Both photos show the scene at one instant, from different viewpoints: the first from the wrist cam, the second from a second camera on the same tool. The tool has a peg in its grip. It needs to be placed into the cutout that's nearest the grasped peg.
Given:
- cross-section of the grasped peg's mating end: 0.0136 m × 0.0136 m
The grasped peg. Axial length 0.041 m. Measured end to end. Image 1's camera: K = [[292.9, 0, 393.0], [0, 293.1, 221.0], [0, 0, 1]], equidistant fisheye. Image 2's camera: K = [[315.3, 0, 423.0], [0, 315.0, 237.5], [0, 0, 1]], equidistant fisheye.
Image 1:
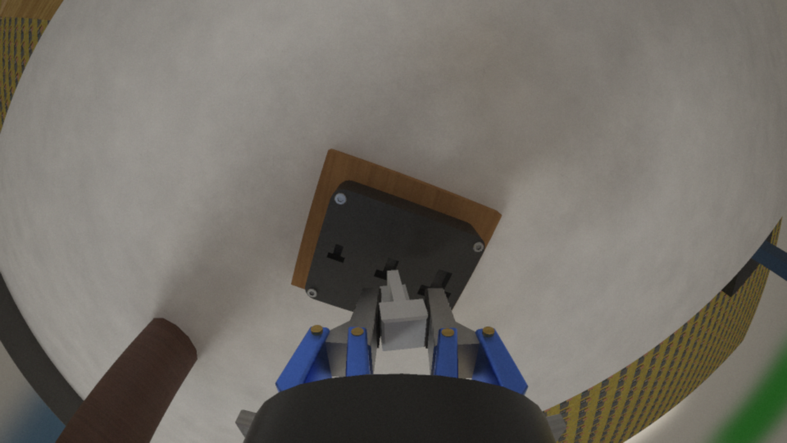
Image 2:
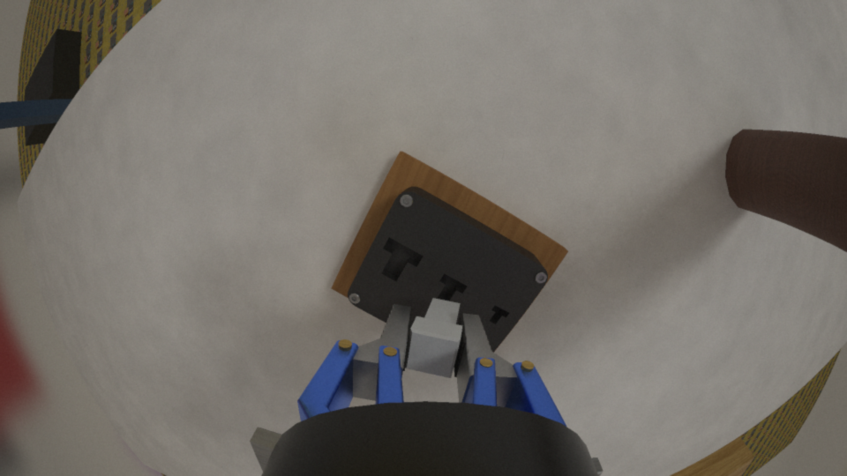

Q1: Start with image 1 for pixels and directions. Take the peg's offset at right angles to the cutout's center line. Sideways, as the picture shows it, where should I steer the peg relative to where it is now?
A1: Further left
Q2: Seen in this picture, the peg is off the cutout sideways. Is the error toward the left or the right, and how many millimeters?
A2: Toward the right, 1.6 mm
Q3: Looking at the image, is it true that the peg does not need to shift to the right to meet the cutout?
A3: Yes
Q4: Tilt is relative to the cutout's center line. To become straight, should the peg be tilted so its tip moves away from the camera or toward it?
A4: It should be tilted so its tip moves away from the camera.
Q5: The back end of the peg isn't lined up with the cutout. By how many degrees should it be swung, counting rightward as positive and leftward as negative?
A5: -6°
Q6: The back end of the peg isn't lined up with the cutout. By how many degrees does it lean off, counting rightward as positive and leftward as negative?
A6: +6°
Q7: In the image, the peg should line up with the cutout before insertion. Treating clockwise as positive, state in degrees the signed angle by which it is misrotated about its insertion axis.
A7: -21°
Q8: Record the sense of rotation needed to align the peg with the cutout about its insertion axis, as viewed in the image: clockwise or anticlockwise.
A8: clockwise
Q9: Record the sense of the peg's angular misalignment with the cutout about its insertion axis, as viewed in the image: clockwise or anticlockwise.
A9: anticlockwise
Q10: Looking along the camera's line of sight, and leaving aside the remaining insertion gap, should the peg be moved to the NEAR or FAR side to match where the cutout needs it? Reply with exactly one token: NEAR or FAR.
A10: FAR
